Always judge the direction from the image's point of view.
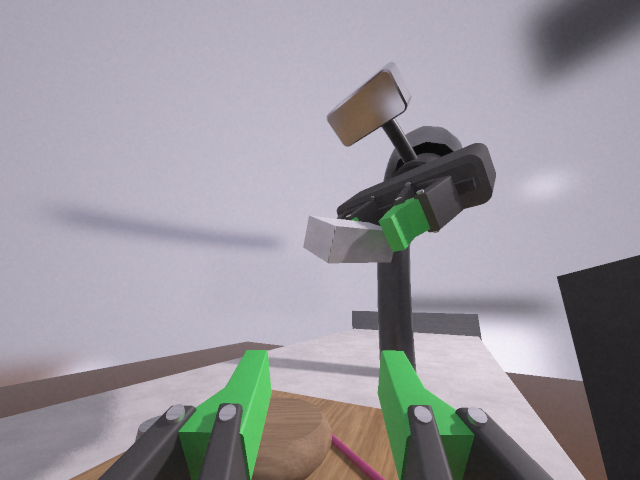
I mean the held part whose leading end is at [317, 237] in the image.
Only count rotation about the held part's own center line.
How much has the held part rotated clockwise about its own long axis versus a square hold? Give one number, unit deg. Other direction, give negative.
28
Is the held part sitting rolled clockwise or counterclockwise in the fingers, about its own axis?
Clockwise
